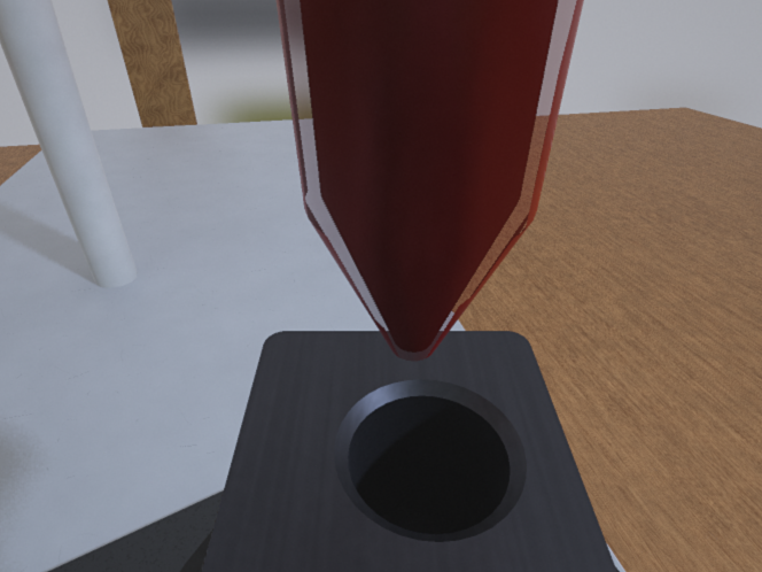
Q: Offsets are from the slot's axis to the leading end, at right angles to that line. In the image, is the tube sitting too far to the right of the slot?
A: No
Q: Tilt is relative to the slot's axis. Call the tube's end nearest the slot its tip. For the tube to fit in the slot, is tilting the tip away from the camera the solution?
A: No
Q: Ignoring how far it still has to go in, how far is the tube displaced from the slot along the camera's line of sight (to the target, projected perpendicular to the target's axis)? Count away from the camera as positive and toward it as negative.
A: -1.1 mm
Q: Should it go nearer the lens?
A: No
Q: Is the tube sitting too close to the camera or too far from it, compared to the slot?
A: Too close
